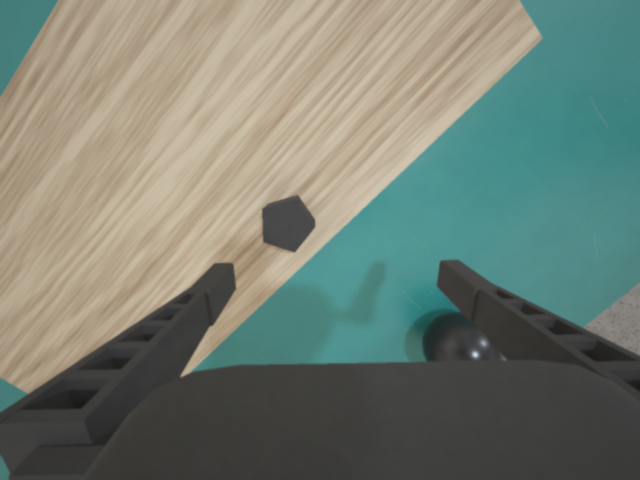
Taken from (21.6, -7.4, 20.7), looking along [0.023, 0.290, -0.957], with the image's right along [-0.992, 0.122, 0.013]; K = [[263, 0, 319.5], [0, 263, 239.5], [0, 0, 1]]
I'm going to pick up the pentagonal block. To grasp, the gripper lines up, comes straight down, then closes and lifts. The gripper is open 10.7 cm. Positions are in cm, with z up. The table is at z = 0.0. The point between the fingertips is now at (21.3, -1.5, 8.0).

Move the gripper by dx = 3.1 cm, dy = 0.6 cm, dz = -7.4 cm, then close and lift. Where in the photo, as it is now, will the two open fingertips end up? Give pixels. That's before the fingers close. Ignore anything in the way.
(225, 248) and (358, 246)

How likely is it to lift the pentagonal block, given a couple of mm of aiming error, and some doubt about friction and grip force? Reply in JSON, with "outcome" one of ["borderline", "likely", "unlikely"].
{"outcome": "unlikely"}

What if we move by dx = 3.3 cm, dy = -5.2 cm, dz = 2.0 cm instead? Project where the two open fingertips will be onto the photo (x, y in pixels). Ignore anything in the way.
(112, 189) and (379, 186)

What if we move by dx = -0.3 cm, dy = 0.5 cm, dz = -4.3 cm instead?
(259, 256) and (414, 254)

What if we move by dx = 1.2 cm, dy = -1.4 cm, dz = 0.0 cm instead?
(206, 255) and (414, 252)

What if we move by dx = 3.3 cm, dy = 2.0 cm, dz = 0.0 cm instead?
(183, 317) and (377, 314)

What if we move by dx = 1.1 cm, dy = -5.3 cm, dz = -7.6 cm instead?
(235, 170) and (378, 168)

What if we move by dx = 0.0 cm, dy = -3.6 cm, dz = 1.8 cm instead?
(204, 217) and (456, 214)
